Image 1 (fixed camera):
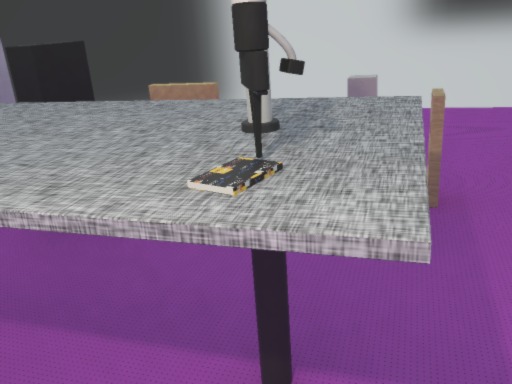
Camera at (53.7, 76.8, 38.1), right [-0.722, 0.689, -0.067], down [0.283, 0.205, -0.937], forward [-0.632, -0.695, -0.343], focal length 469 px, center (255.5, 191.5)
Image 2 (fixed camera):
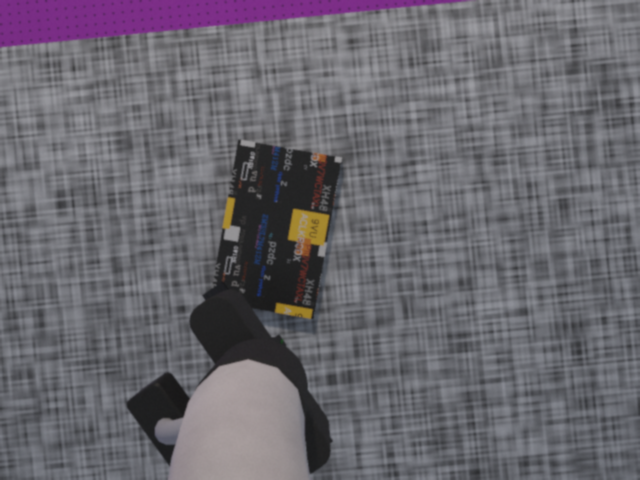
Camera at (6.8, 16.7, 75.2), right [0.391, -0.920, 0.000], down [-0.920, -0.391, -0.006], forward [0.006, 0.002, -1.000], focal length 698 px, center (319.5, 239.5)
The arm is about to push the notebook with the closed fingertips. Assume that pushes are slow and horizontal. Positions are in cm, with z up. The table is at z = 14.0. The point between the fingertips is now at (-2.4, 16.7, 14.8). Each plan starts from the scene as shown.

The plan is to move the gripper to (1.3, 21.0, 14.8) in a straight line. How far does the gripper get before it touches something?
About 2.4 cm

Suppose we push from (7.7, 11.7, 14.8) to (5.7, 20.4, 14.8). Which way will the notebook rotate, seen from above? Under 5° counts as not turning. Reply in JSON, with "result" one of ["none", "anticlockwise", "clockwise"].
{"result": "clockwise"}

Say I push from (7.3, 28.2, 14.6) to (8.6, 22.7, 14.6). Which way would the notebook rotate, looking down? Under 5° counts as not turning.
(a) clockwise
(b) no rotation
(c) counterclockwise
a

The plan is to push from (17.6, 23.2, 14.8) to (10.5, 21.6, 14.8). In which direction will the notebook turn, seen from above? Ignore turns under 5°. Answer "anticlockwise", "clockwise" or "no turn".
no turn

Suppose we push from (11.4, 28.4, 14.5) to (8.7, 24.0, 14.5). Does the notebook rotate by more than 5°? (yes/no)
yes

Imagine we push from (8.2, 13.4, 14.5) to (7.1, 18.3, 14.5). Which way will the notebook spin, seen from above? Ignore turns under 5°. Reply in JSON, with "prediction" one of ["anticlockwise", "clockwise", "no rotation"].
{"prediction": "no rotation"}

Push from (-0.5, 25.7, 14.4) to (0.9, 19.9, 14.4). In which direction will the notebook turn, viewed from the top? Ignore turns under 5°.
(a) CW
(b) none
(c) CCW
c

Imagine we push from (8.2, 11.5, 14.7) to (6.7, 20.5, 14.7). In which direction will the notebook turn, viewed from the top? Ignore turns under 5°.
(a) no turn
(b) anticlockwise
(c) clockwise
a

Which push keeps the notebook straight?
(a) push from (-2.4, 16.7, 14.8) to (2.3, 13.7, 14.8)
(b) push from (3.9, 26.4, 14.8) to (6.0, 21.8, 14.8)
(b)

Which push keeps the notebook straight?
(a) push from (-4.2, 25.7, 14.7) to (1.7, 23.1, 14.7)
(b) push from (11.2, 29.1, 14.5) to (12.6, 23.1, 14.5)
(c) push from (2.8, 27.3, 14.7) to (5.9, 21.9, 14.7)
(c)

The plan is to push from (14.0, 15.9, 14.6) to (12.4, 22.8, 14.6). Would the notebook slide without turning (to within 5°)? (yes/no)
no

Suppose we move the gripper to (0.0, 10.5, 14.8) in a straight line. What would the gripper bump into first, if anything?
Nothing

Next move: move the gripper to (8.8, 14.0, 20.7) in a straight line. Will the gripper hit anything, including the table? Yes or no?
No

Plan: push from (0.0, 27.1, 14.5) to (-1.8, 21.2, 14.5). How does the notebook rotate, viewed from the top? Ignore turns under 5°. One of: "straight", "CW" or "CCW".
CCW
